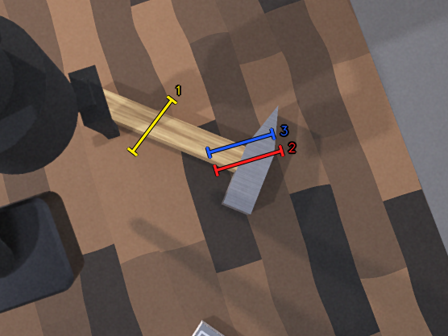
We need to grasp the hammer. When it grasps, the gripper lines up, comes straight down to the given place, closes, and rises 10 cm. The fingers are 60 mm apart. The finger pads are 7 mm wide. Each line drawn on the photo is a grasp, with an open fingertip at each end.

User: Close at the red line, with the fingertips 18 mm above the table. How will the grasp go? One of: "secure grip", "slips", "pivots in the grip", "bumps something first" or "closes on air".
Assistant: secure grip
